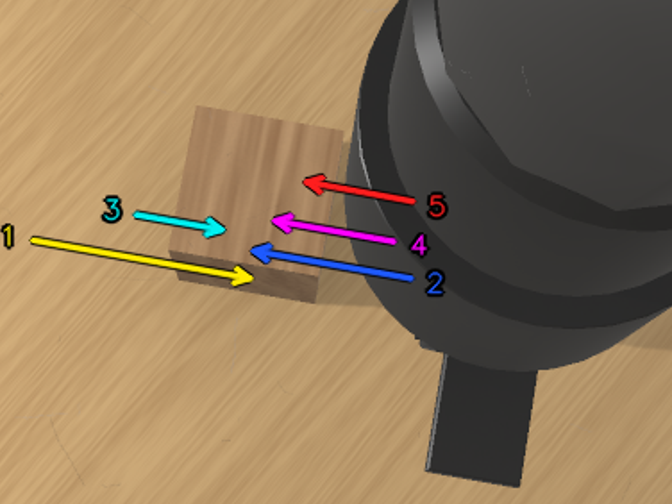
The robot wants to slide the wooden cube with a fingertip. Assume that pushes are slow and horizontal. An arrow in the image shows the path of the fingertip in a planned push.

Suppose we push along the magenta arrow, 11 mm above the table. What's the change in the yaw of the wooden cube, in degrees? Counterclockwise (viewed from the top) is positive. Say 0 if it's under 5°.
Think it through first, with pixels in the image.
The push goes from (393, 241) to (275, 220).
In the image, it goes mostly left.
The center of mass is at (258, 208). Projected to the push's height, it's at (258, 217).
The push's line passes through the center of mass.
Pushing left, through the center of mass, slides it with almost no turn.
Answer: 0
